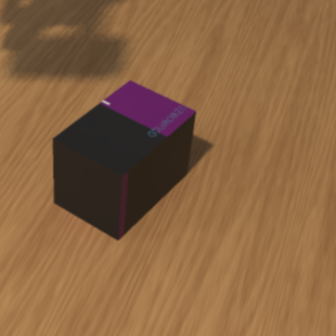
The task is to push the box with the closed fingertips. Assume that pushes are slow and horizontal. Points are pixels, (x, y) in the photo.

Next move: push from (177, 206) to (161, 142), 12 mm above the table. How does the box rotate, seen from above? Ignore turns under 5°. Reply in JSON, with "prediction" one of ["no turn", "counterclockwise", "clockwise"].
{"prediction": "counterclockwise"}
